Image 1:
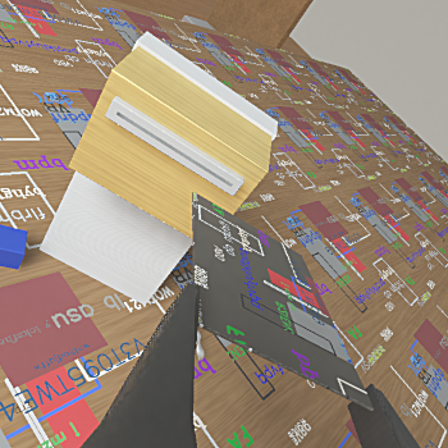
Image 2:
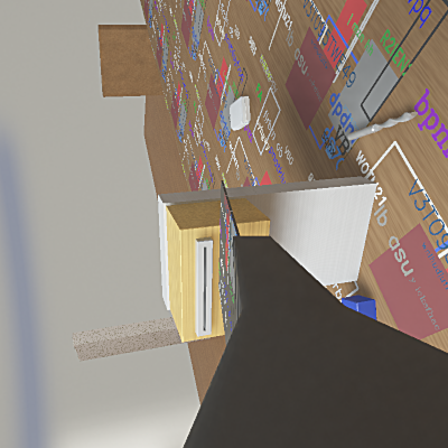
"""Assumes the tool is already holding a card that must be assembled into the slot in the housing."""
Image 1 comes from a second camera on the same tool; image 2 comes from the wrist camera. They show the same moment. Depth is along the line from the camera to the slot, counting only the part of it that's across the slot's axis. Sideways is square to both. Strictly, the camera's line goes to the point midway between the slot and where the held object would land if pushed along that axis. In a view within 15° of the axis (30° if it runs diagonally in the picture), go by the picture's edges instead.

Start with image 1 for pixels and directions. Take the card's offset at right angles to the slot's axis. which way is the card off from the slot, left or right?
right
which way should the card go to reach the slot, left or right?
left
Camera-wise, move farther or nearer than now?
Nearer
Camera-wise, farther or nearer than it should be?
Farther
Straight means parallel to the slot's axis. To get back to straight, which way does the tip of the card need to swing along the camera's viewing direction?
Toward the camera
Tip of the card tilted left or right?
Left
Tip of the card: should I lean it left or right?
Right.
